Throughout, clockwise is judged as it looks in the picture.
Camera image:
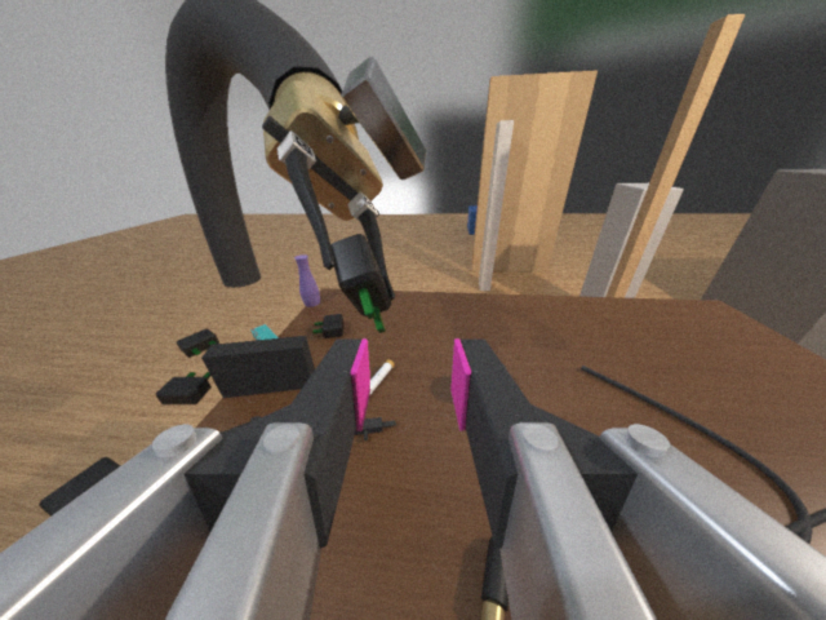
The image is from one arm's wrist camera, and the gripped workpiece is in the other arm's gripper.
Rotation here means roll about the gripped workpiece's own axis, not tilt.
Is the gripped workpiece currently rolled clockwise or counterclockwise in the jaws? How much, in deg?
clockwise, 26°
